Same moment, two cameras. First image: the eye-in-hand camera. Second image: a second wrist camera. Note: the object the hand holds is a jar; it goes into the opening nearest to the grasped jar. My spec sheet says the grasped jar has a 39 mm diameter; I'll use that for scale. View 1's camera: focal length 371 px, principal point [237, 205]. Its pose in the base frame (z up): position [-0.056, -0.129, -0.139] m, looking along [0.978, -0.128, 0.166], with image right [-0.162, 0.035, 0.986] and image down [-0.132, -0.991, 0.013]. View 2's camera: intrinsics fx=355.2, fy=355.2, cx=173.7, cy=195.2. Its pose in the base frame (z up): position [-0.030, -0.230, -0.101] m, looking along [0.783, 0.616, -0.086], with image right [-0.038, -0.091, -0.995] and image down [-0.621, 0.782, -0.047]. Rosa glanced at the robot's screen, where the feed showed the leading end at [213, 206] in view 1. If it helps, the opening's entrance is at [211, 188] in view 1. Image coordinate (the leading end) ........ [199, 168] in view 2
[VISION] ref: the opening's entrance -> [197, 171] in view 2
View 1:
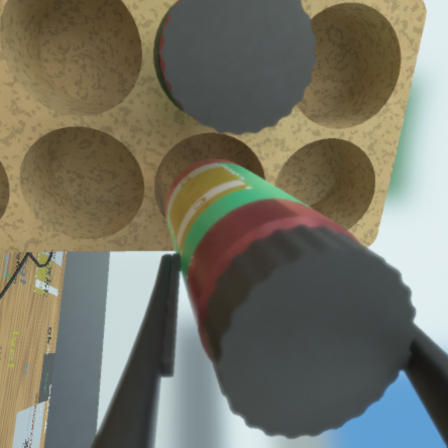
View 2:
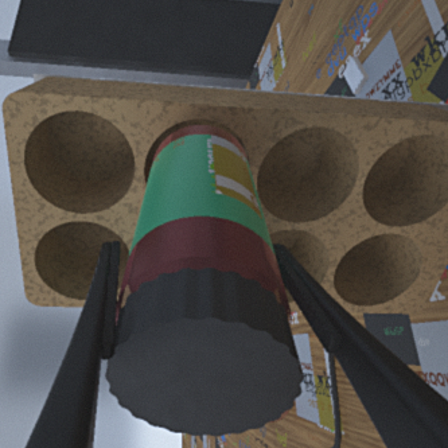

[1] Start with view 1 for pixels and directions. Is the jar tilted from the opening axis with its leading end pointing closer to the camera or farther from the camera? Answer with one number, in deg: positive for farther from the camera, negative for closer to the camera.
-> +4
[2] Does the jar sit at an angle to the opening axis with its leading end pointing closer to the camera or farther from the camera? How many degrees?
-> Farther, 4 deg
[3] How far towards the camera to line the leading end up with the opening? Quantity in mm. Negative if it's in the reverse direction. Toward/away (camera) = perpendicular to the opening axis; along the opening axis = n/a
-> +4.6
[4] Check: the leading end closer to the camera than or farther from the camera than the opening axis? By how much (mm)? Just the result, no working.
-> Farther, 4.6 mm
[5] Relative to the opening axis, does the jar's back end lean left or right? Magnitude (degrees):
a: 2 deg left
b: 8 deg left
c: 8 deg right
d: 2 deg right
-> c
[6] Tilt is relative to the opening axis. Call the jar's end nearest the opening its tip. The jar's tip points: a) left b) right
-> a
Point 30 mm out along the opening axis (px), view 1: [218, 215]
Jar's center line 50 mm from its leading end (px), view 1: [249, 253]
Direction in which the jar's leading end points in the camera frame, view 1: [-0.26, -0.26, 0.93]
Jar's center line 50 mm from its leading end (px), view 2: [200, 243]
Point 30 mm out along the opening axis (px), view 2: [206, 201]
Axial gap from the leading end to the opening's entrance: 8.3 mm
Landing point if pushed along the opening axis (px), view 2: [197, 161]
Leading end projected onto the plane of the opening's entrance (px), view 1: [211, 199]
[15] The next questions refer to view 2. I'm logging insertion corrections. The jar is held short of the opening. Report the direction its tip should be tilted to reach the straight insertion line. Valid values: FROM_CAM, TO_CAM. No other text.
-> FROM_CAM
